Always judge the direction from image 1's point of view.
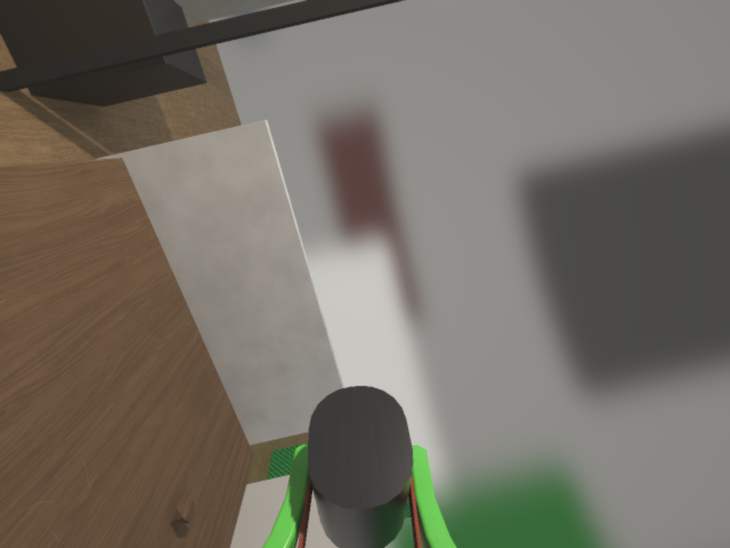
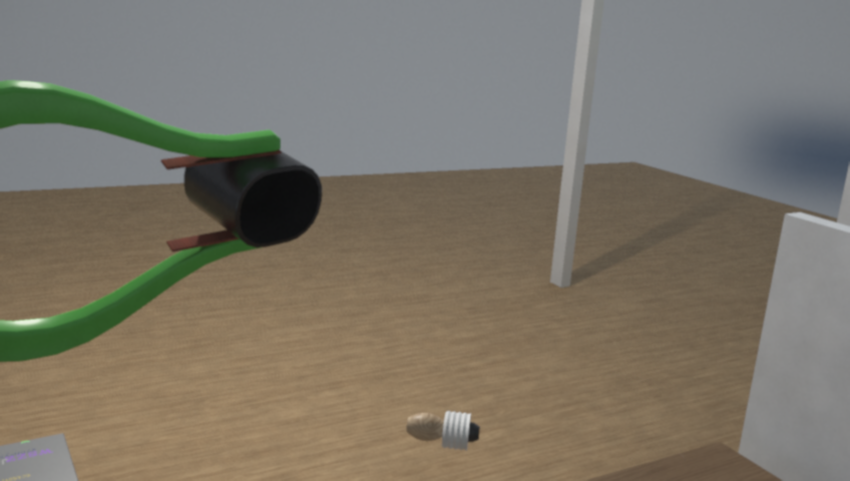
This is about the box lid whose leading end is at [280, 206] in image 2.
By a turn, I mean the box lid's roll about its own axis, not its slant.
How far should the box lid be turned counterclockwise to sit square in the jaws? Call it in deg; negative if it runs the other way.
-6
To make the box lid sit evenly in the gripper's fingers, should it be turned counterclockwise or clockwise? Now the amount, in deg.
6° clockwise
